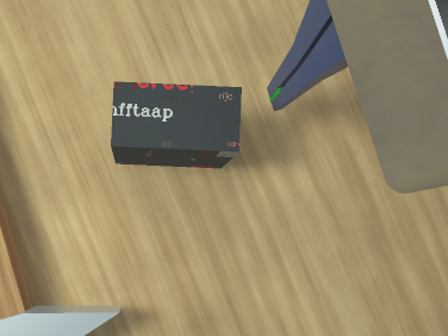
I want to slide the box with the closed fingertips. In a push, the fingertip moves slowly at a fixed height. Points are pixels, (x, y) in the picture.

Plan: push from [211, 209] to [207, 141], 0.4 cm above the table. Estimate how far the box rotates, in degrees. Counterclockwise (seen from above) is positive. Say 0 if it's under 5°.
31
